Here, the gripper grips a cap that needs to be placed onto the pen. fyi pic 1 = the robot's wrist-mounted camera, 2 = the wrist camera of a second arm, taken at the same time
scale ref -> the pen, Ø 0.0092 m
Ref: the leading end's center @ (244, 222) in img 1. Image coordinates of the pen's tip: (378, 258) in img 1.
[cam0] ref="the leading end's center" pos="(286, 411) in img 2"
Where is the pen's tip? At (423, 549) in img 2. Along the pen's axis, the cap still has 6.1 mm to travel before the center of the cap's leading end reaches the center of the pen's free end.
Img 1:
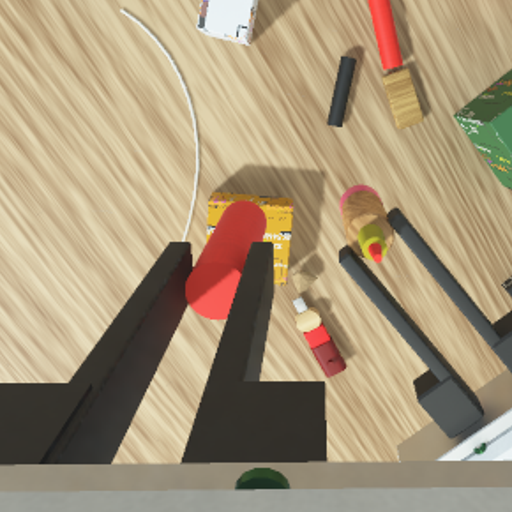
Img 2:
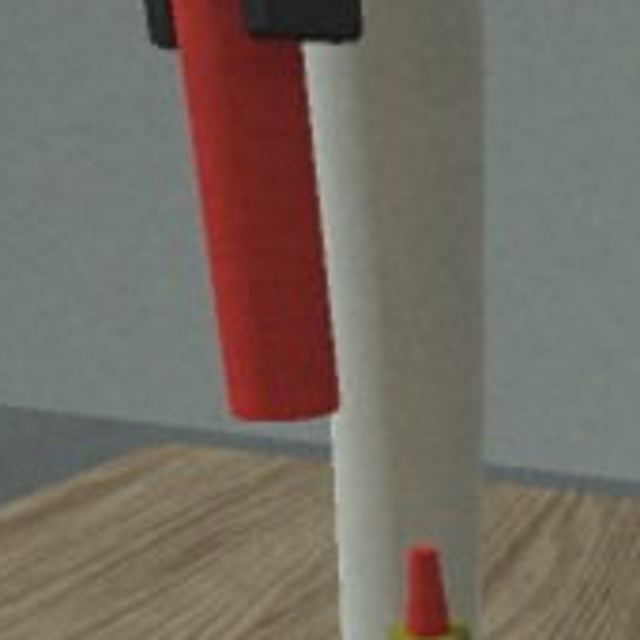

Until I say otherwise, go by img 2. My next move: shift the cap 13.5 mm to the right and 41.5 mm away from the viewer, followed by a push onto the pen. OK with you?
Not yet. That move goes the wrong way. Move the cap 13.5 mm to the right and 41.5 mm toward the viewer. Then push it straight on.
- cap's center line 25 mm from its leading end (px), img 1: (232, 250)
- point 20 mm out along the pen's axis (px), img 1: (386, 283)
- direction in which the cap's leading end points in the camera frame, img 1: [-0.02, -0.31, 0.95]
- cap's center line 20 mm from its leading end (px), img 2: (265, 244)
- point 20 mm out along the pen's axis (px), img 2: (408, 346)
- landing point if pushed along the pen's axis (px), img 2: (291, 459)
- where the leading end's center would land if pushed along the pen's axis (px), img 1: (246, 216)
